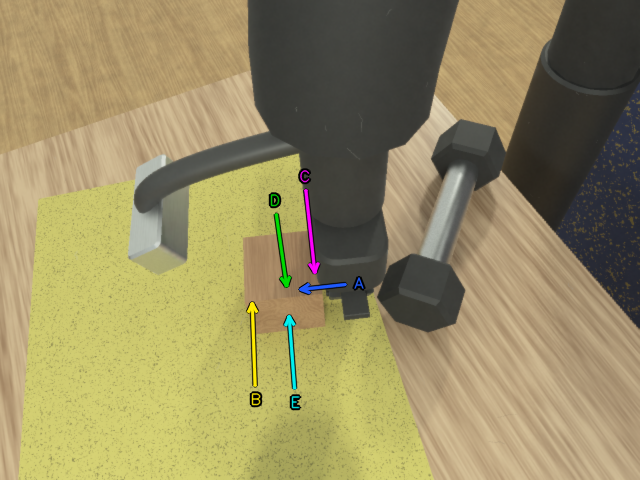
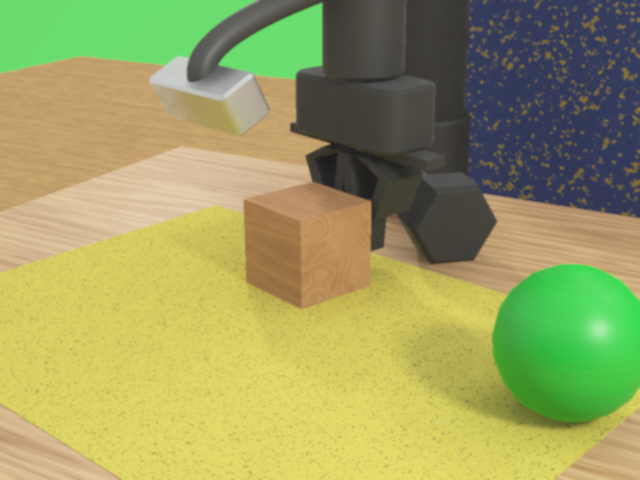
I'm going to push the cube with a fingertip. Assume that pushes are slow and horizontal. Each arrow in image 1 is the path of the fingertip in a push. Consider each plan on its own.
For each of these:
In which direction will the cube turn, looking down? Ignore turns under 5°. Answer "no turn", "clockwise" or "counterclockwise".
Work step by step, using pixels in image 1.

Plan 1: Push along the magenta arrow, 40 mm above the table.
Center of mass: (284, 282)
Path: (305, 190) to (314, 272)
Looking along the push, its line passes 21 mm left of the center of mass.
Pushing on the left turns it clockwise.
Answer: clockwise

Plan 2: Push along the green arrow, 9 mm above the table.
Center of mass: (284, 282)
Path: (276, 214) to (286, 285)
The line of the push goes through the center of mass.
That leaves almost no lever to turn it.
Answer: no turn

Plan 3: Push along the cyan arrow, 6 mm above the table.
Center of mass: (284, 282)
Path: (294, 388) to (289, 316)
The line of the push goes through the center of mass.
That leaves almost no lever to turn it.
Answer: no turn

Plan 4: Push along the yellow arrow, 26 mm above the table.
Center of mass: (284, 282)
Path: (255, 385) to (252, 303)
Looking along the push, its line passes 23 mm left of the center of mass.
Pushing on the left turns it clockwise.
Answer: clockwise
